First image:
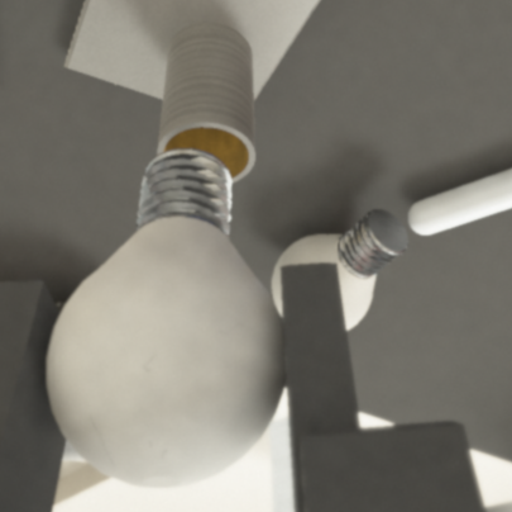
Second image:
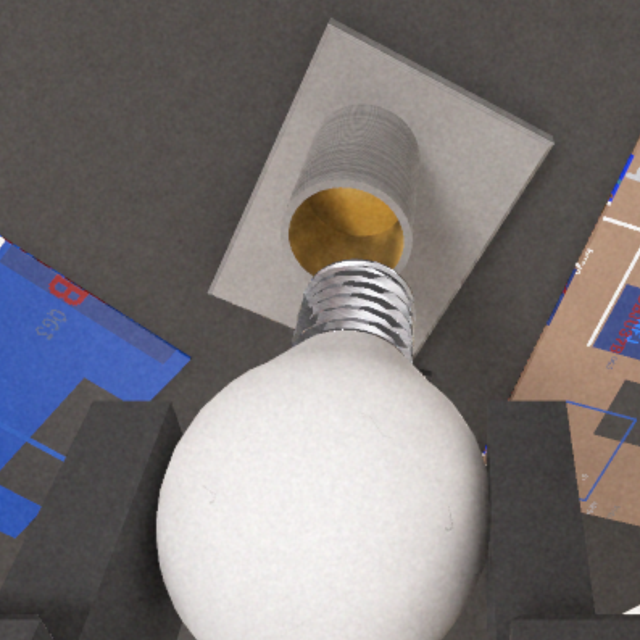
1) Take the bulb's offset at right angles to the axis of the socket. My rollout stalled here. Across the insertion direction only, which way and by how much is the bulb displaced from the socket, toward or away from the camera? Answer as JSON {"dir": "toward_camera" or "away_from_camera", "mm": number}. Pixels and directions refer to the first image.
{"dir": "toward_camera", "mm": 4.9}

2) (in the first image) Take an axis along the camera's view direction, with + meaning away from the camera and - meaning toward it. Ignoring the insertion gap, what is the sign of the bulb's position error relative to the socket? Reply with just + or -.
-

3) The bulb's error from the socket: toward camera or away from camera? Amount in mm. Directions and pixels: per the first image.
Toward camera, 4.9 mm.

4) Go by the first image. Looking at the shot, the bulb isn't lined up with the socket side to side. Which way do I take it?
Right

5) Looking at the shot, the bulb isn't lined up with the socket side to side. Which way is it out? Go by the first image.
Left

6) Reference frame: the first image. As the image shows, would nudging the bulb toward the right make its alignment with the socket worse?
No

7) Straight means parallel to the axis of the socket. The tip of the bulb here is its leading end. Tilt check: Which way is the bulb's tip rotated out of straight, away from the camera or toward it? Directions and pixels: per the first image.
The tip is rotated 3° away from the camera.

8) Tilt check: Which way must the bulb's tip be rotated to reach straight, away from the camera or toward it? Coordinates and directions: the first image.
The tip must be rotated 3° toward the camera.
